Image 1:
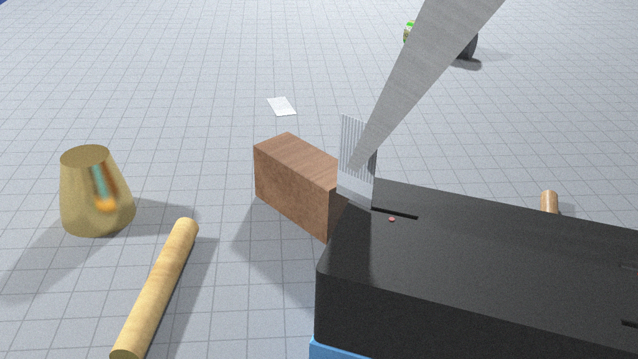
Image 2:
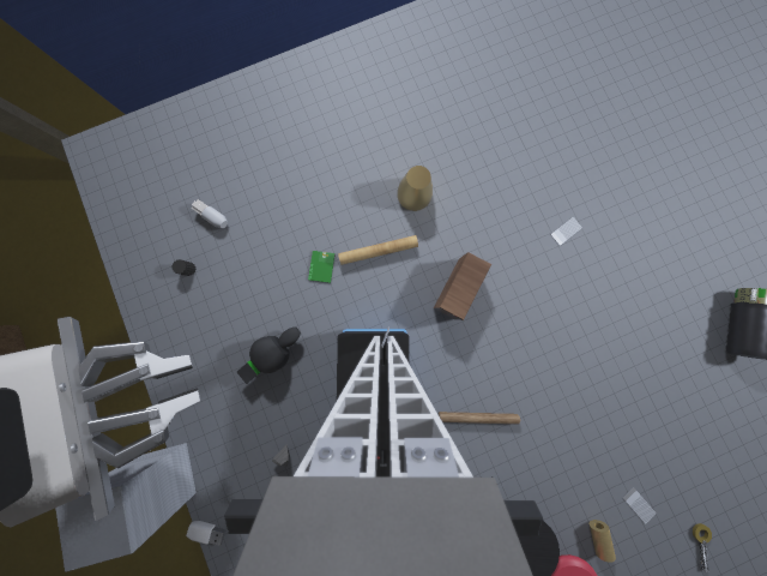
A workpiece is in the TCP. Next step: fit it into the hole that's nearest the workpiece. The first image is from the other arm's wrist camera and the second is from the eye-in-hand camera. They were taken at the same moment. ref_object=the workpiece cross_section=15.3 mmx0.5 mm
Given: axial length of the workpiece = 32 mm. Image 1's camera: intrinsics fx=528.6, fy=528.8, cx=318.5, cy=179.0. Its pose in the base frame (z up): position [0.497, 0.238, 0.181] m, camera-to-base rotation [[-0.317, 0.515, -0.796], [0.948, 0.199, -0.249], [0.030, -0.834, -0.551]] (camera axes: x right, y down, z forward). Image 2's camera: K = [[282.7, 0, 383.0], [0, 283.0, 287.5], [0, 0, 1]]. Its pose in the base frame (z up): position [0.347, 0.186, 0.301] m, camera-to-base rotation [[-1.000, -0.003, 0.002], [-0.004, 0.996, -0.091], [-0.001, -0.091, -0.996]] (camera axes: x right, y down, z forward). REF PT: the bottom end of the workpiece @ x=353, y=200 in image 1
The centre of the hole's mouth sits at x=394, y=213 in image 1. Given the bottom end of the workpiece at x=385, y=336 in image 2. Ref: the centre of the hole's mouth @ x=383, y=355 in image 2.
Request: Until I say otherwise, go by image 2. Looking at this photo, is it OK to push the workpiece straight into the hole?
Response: Not yet. Twist the workpiece 20° counterclockwise, as seen from its rear end. Move the workpiece 1.1 mm left and 15.2 mm down in the image. Then guide it straight in.

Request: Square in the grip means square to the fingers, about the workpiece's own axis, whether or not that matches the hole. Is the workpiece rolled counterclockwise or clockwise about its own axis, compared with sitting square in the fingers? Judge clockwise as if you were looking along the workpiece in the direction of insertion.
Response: Clockwise
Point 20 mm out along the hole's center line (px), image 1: x=400, y=164
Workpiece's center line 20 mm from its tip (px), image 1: x=357, y=152
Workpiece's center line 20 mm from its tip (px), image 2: x=385, y=338
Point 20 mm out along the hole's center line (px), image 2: x=383, y=359
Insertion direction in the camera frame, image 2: [0.00, 0.09, 1.00]
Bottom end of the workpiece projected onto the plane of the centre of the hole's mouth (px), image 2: x=385, y=336
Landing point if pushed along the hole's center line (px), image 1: x=353, y=202

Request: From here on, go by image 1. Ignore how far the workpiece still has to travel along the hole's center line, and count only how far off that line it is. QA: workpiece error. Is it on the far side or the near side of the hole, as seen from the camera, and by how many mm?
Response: Far side, 3.7 mm

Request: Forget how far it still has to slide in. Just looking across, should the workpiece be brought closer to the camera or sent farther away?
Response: closer
